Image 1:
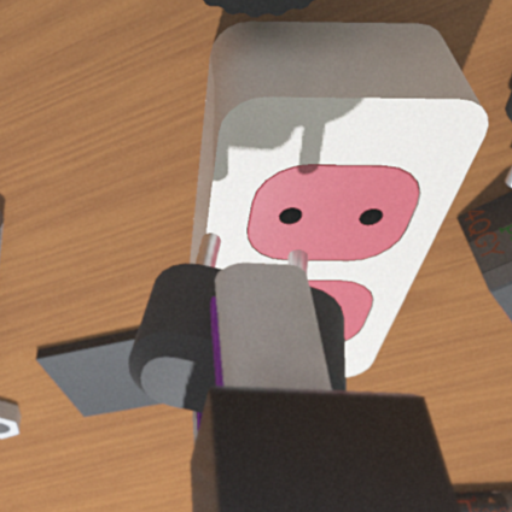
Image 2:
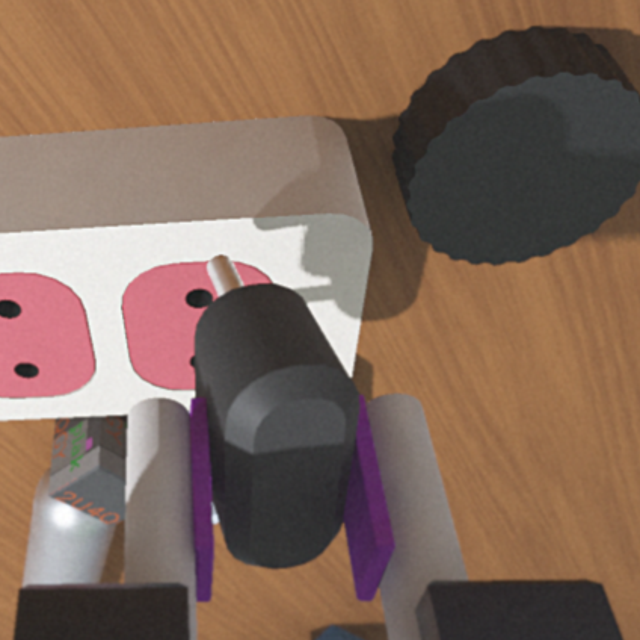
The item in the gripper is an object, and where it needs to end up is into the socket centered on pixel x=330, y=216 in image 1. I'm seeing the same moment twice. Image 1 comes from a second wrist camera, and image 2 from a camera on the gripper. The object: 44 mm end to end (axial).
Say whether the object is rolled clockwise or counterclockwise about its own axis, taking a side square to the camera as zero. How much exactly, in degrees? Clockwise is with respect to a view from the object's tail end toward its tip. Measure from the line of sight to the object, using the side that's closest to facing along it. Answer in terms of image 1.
Clockwise, 3.8 degrees

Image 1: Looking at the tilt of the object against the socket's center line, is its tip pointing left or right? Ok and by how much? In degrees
Right, 8.2 degrees

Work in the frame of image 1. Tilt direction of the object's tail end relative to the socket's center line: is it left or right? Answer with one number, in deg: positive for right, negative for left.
-8.2

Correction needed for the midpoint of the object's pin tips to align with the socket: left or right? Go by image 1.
Right

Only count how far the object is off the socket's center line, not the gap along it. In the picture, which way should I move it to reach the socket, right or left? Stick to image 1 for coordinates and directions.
right

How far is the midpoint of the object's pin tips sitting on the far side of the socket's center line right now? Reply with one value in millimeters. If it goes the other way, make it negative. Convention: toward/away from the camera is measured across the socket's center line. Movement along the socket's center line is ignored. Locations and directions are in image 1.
-9.5

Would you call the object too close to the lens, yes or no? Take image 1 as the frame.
Yes

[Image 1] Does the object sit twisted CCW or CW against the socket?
It sits twisted 2.9° CW.

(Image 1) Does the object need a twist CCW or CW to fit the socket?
It needs a 2.9° twist CCW.

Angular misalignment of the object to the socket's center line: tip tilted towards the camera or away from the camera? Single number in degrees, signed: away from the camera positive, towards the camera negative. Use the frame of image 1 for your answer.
14.1

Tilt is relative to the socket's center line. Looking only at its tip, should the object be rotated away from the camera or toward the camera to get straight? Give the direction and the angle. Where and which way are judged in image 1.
Toward the camera, 14.1°
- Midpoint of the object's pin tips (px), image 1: (254, 247)
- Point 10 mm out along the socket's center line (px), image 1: (338, 246)
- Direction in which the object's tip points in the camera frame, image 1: [0.22, -0.61, 0.76]
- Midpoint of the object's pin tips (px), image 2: (218, 312)
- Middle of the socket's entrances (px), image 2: (200, 331)
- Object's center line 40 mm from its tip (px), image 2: (286, 470)
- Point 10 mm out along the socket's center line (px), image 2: (202, 369)
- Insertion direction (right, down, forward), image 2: [0.01, -0.76, 0.65]
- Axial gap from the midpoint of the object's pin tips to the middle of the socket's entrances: 13.9 mm
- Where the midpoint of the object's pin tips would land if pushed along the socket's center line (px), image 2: (215, 257)
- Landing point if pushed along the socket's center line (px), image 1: (248, 204)

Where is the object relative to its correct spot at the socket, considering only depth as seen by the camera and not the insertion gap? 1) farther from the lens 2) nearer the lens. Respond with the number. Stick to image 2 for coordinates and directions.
2

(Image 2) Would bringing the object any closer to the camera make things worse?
Yes
